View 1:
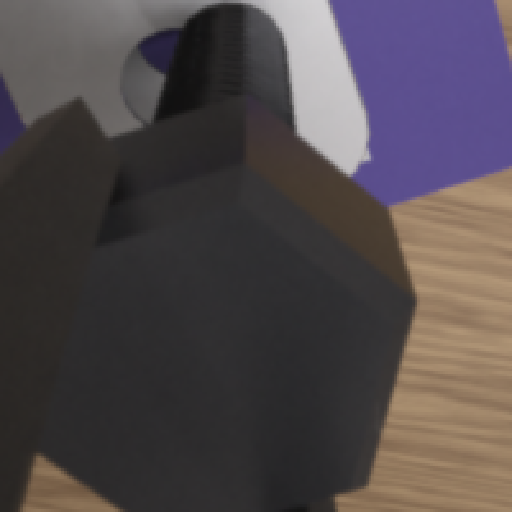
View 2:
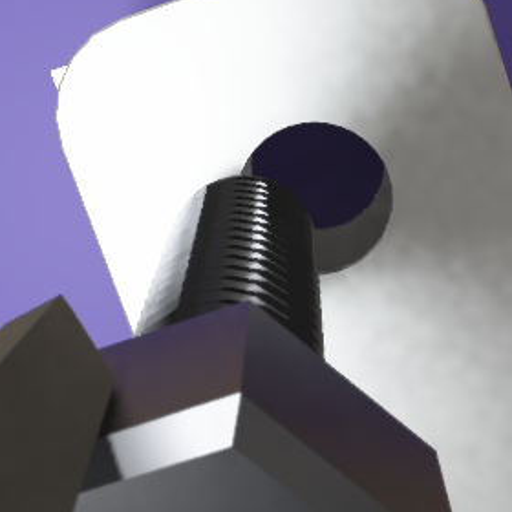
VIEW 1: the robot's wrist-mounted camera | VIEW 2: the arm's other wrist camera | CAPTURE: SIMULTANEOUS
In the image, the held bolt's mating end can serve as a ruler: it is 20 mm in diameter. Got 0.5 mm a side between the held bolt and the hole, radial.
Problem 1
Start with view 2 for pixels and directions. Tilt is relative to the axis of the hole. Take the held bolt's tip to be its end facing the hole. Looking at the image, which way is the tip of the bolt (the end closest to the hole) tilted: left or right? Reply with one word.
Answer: left
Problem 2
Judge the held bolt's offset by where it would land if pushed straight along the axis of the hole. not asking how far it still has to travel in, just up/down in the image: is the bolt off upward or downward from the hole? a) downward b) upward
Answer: a
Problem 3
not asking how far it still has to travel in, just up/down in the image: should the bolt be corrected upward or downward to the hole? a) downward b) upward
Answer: b
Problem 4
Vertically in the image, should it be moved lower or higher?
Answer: Higher
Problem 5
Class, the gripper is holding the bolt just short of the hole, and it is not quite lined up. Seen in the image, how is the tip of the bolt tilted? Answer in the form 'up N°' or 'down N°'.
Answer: up 4°
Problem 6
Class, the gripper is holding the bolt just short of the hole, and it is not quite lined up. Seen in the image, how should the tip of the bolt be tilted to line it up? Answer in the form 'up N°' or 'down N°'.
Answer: down 4°
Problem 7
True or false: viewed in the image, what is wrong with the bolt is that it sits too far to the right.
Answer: False
